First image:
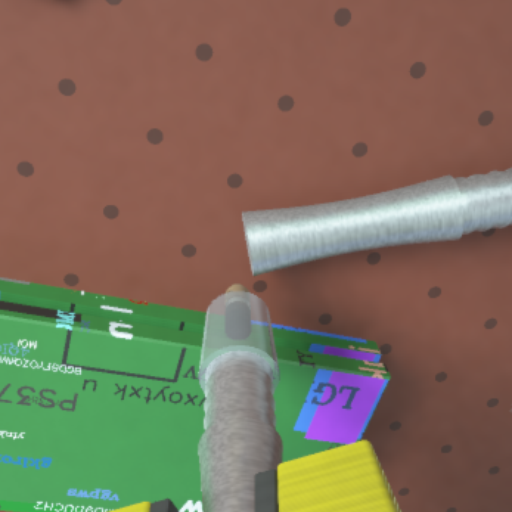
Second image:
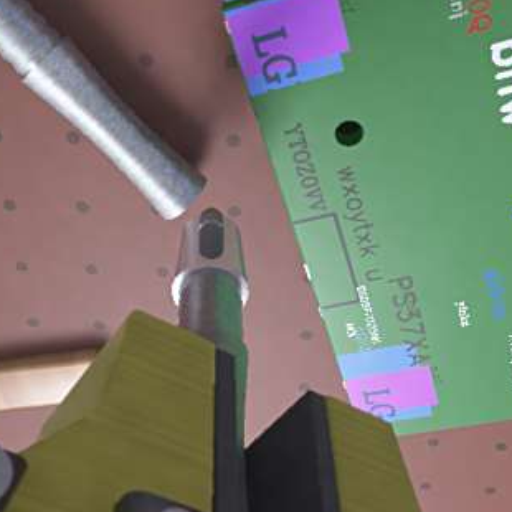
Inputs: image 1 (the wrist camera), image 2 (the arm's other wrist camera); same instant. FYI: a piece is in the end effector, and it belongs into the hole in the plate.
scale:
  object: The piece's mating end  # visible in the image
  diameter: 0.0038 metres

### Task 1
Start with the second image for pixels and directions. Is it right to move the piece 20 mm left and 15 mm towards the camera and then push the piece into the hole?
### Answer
Not yet. That move goes the wrong way. Tilt the piece's tail end 6 degrees left and 3 degrees towards the camera, pivoting on its leading end. Shift the piece 20 mm right and 15 mm towards the camera. Then push it straight in.
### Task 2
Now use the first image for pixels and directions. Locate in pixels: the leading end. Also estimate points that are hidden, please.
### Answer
(237, 290)
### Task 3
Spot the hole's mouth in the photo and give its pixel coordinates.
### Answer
(242, 416)
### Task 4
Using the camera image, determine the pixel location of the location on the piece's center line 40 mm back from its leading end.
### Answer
(241, 498)
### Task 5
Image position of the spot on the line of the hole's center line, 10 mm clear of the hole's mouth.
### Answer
(249, 457)
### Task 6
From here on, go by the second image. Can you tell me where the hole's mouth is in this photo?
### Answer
(349, 133)
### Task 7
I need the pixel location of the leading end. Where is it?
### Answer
(211, 213)
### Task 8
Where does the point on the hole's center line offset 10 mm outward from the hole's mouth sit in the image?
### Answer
(352, 164)
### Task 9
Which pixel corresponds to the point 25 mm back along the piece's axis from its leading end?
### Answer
(209, 317)
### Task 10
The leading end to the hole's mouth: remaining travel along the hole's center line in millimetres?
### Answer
0 mm
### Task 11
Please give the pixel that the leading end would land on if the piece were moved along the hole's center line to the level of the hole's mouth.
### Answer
(211, 212)
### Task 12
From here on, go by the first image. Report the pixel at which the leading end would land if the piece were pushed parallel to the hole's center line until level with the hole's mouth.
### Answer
(237, 289)
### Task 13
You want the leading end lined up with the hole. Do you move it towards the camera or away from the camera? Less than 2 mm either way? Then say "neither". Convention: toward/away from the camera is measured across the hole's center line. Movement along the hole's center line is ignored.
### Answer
Away
